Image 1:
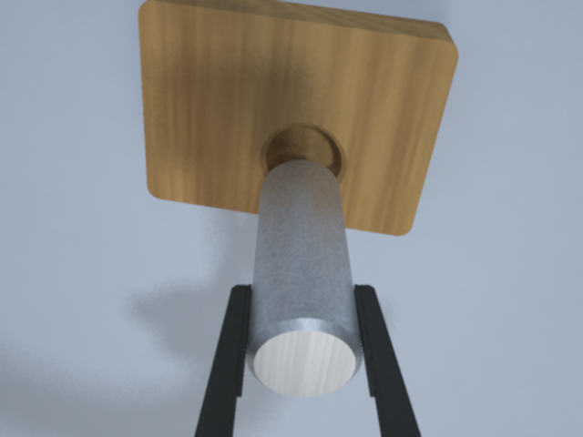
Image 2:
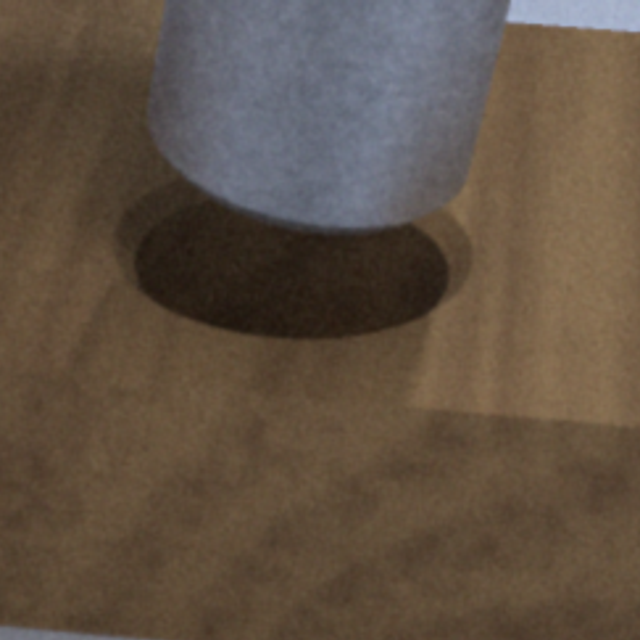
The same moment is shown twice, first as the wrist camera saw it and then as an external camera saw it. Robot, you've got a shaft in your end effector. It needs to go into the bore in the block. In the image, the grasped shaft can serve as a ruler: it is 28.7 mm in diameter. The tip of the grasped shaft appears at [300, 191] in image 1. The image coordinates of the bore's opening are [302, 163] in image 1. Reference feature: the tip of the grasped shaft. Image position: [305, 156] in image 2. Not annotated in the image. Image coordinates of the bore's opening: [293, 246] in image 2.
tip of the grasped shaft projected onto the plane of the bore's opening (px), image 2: [297, 276]
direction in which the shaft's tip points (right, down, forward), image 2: [-0.15, 0.74, 0.66]
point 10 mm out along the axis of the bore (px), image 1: [299, 175]
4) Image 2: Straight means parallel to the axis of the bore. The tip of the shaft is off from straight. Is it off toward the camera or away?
away
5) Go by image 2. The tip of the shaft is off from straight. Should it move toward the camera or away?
toward
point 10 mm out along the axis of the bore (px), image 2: [298, 147]
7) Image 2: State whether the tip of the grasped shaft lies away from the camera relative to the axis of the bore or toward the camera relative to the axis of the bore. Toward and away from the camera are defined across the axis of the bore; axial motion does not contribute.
toward
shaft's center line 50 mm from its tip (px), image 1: [302, 285]
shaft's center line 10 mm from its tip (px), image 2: [325, 54]
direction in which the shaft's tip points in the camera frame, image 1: [0.00, -0.58, 0.81]
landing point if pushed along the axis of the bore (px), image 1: [303, 176]
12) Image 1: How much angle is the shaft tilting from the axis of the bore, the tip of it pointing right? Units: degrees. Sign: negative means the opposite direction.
-8
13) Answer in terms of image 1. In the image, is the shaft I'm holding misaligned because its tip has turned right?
No
